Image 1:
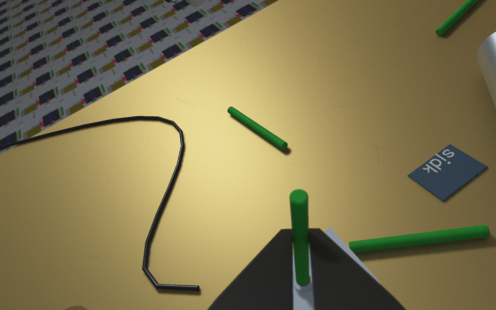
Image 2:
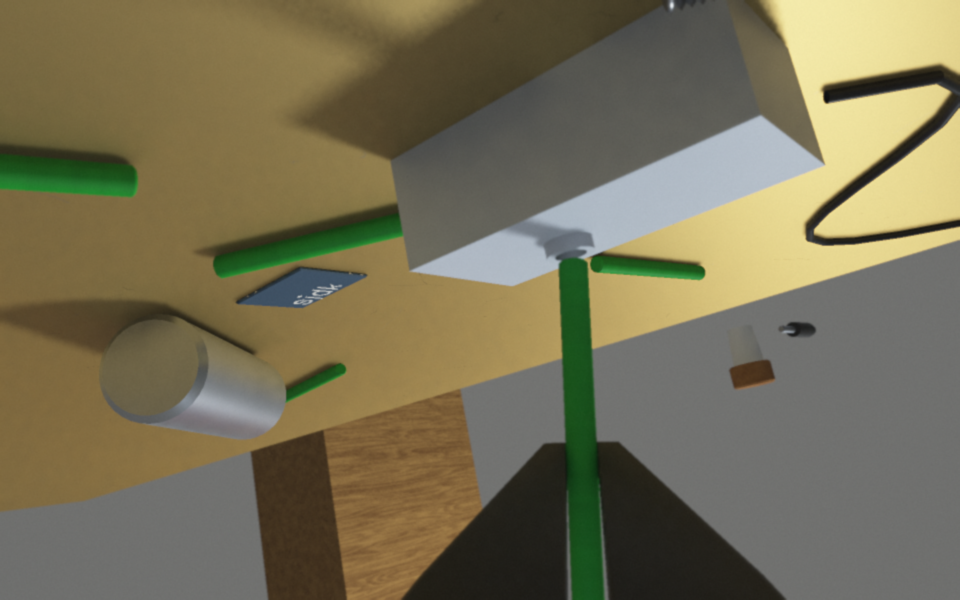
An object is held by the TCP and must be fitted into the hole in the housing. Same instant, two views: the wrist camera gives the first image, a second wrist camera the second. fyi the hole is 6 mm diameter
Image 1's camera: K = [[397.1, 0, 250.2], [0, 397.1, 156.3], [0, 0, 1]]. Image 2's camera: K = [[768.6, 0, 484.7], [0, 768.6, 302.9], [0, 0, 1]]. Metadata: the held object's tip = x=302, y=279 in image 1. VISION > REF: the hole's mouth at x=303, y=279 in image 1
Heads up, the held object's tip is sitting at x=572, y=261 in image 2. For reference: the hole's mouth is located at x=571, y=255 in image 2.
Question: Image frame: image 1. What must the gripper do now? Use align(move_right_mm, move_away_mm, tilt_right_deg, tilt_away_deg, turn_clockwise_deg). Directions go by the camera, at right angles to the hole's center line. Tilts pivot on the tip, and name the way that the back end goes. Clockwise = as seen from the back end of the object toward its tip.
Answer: align(0.3, 0.8, -8, 6, 0)
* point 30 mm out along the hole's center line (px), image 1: x=287, y=242
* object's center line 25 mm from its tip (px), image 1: x=301, y=251
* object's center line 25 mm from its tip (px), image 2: x=579, y=397
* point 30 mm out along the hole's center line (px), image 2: x=607, y=415
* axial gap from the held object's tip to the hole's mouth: 1.5 mm
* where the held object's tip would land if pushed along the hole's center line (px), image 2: x=571, y=253
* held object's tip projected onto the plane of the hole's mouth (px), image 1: x=303, y=281
